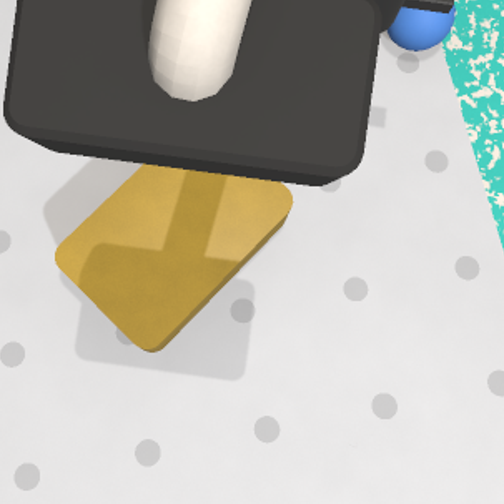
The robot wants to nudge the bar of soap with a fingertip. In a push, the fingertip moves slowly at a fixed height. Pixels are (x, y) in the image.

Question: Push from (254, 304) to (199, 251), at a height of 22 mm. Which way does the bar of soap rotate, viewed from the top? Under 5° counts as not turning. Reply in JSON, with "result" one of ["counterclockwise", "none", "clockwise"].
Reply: {"result": "none"}
